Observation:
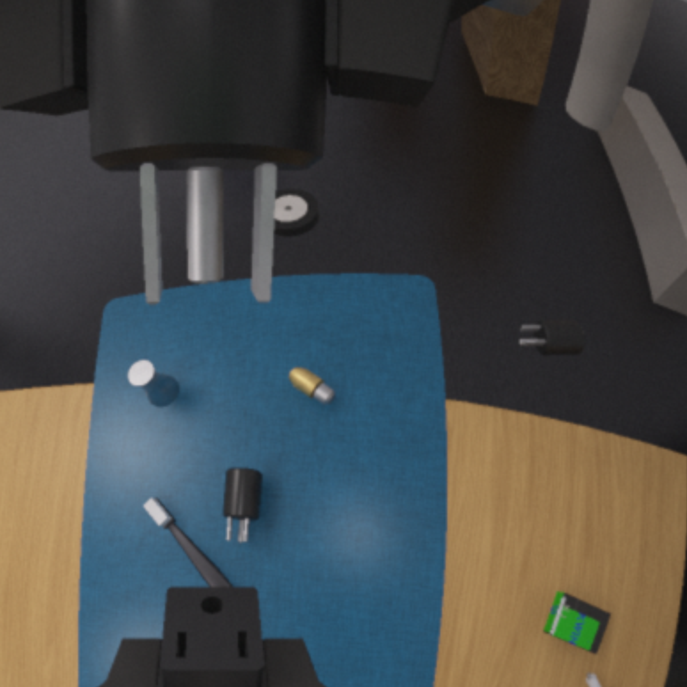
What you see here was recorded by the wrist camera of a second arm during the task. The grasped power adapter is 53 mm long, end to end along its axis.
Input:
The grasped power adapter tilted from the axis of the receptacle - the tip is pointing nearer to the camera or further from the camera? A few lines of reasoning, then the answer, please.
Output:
If it were straight, the grasped power adapter would be seen about 81° from end-on
It's seen about 78° from end-on
Its tail end leans 81 - 78 = 3° nearer to the camera, so its tip points further from the camera
Answer: Further
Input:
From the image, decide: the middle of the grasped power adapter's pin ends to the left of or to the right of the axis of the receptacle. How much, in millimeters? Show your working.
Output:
Tip at x=206, y=289, receptacle at x=212, y=625
Gap along the axis ≈ 66.9 mm
Pushed straight in, it lands at x=210, y=626
Its miss has a component of 1.8 px to the left
Scale that way ≈ 4.69 px/mm
Offset = 1.8 / 4.69 = 0.4 mm
Answer: 0.4 mm left
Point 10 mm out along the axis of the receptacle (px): x=211, y=592
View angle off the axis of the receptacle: 40 degrees
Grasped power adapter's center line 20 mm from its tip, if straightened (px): x=205, y=143
